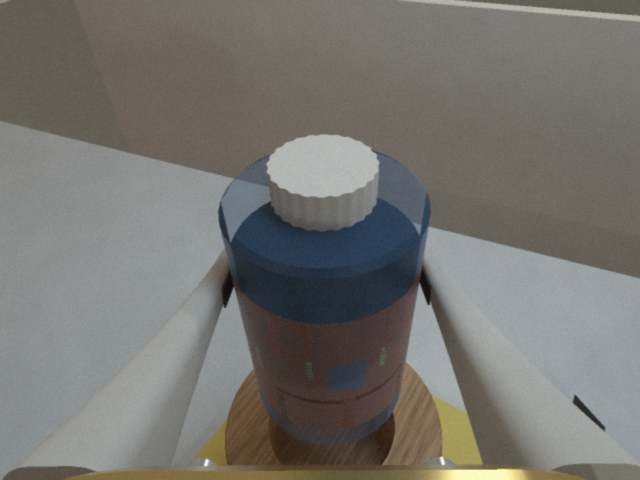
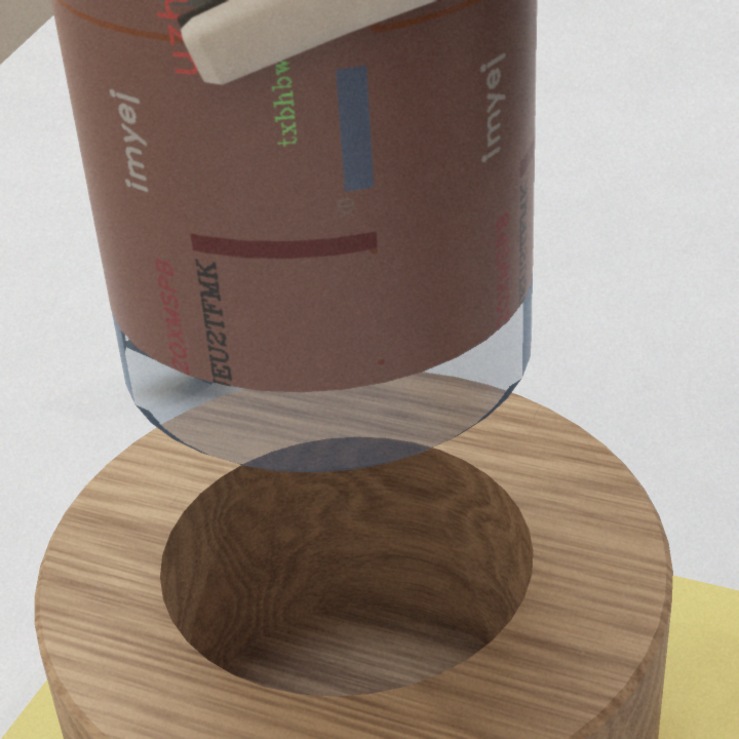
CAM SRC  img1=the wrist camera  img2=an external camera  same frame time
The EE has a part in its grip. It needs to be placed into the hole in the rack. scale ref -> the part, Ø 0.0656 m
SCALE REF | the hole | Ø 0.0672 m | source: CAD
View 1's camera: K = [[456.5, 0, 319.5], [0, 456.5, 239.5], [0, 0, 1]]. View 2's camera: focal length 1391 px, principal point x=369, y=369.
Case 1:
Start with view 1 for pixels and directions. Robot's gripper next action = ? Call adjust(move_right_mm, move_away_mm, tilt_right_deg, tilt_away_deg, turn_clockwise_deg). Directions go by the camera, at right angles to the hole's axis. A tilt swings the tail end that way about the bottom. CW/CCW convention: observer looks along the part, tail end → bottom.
adjust(-0.1, -0.1, 0, 0, 0)
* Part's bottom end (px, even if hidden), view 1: x=329, y=376
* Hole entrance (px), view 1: x=331, y=420
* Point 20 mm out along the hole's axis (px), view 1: x=330, y=402
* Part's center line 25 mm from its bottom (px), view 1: x=328, y=345
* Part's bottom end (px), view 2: x=328, y=350
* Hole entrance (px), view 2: x=346, y=552
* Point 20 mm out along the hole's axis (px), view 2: x=338, y=467
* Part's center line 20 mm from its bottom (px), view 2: x=318, y=243
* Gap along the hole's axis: 44 mm
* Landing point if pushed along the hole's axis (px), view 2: x=345, y=552
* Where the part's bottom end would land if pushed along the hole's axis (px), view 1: x=331, y=420
